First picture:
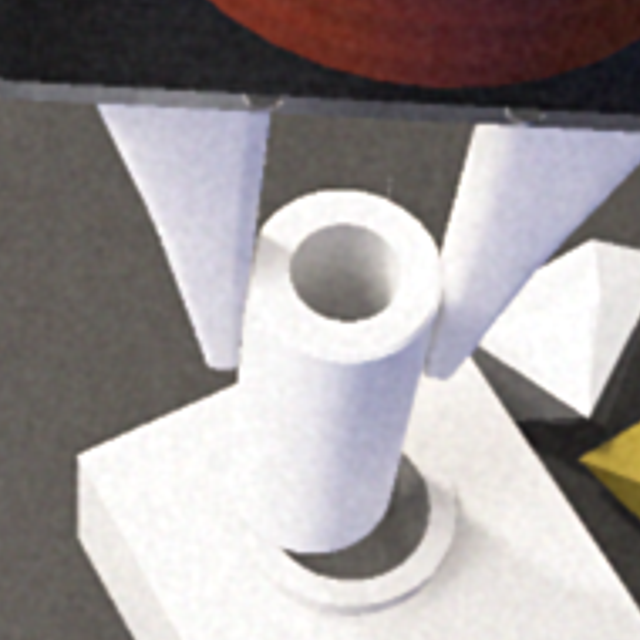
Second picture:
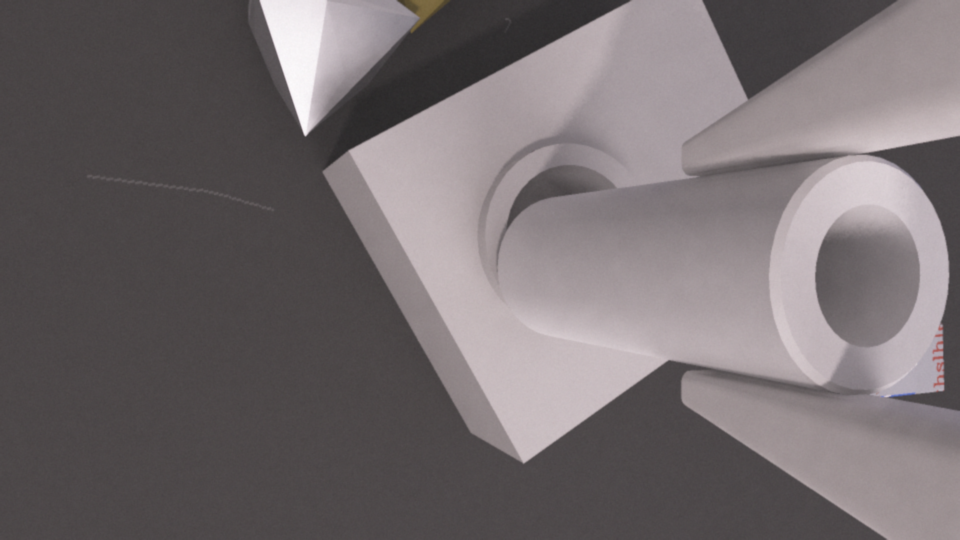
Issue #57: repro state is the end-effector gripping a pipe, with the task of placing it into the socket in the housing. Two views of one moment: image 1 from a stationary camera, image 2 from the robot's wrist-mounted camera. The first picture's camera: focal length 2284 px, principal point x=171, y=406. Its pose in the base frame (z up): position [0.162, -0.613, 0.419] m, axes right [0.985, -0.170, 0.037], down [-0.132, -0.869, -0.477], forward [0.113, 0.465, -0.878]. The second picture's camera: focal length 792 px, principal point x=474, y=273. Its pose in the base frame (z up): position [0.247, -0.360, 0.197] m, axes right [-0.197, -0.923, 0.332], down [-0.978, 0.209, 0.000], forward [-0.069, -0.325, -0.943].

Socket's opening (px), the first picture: x=346, y=503
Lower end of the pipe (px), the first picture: x=311, y=477
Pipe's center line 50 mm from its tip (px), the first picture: x=331, y=355
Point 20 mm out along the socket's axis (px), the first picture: x=358, y=454
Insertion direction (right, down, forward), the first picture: [-0.04, 0.48, 0.88]
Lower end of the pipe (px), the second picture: x=561, y=266
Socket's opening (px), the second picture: x=572, y=236
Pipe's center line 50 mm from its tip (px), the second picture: x=715, y=271
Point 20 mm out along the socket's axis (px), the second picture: x=618, y=231
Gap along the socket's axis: 2.4 mm
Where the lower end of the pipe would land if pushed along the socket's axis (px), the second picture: x=556, y=267
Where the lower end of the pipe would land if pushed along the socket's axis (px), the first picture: x=310, y=483

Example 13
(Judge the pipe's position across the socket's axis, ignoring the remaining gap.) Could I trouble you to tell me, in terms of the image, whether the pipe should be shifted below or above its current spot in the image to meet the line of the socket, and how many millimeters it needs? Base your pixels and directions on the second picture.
Above, 6.5 mm

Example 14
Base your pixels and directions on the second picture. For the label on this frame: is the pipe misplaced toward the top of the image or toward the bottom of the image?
Bottom

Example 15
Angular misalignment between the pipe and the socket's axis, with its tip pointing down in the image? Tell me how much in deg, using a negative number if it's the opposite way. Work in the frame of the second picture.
-1.4

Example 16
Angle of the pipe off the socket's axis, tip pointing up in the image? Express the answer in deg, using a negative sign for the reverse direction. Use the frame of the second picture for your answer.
+1.4

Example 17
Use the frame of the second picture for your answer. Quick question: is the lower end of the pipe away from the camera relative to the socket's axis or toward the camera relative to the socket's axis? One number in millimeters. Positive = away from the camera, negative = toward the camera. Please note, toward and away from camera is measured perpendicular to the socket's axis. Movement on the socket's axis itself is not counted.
-4.2

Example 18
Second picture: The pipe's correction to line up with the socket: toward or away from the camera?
Away

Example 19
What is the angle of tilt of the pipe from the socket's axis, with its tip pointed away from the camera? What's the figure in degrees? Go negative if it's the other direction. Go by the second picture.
-3.0

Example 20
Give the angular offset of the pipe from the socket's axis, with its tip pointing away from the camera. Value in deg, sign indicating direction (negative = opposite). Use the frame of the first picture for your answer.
+3.2

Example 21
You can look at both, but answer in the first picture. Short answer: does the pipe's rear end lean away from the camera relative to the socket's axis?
No
